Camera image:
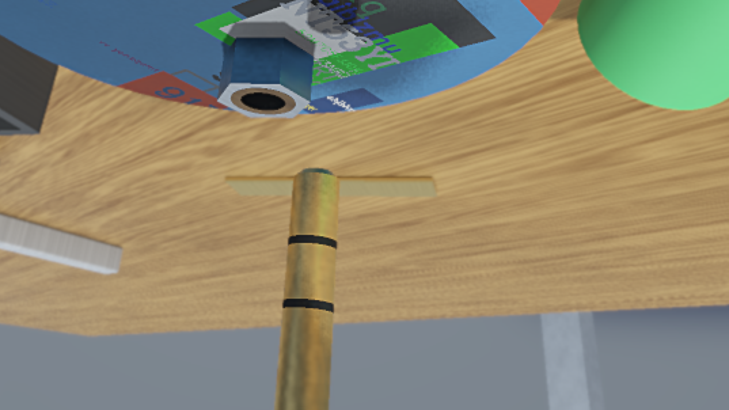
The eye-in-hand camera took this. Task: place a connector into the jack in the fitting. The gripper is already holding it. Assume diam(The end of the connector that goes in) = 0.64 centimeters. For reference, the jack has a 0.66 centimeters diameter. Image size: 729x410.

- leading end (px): [317, 172]
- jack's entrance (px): [263, 101]
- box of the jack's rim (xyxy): [240, 92, 285, 110]
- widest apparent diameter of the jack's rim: 45 px
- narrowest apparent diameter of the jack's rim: 18 px
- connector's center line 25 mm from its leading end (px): [303, 380]
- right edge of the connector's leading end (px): [333, 174]
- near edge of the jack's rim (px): [263, 92]
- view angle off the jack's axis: 67°
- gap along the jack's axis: 9.9 mm
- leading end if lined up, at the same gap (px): [255, 167]
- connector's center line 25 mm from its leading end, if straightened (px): [303, 380]
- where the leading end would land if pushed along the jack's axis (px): [321, 105]
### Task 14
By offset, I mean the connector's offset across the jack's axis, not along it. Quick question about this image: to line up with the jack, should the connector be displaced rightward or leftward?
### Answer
It should be displaced leftward.
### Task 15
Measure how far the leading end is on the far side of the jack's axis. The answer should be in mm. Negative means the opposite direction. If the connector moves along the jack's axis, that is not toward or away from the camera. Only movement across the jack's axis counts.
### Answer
-0.4
